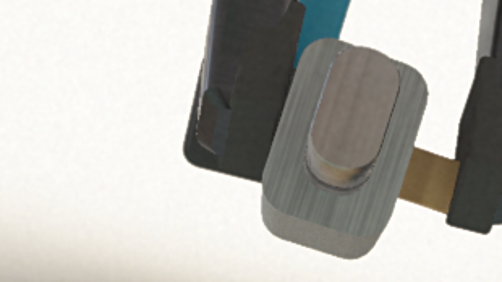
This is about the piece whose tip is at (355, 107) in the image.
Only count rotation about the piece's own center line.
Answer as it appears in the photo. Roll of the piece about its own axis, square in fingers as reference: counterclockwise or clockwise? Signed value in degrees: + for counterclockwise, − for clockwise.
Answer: -5
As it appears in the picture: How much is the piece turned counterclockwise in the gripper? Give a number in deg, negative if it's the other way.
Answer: -5
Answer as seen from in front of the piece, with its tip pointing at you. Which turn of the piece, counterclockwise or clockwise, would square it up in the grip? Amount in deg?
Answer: Counterclockwise, 5 degrees
